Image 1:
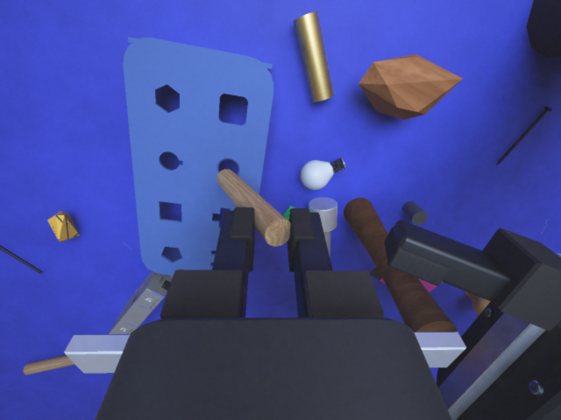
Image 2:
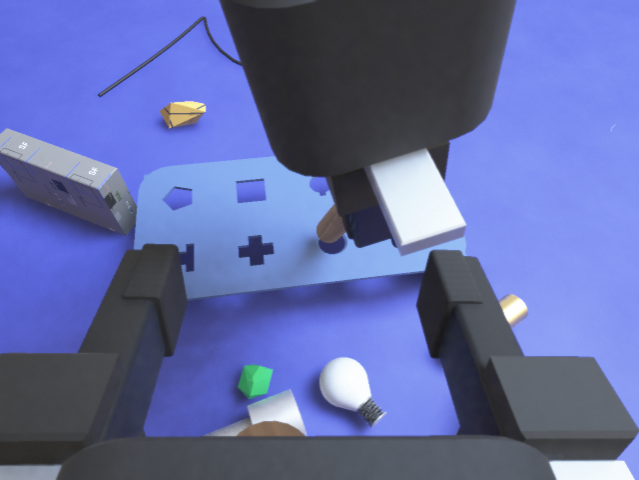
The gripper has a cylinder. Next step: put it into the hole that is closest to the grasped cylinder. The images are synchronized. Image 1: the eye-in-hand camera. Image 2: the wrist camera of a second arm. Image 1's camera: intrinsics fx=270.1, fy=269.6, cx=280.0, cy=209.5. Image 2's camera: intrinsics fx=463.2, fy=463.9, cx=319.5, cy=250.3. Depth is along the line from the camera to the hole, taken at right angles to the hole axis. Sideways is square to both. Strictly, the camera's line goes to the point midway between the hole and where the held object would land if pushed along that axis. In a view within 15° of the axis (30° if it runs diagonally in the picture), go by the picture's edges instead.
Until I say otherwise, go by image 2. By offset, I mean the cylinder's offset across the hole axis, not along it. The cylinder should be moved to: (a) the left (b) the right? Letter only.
b
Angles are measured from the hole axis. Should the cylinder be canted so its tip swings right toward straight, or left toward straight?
Right
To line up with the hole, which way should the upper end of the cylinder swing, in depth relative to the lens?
Away from the lens
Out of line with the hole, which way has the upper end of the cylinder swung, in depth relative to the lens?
Toward the lens
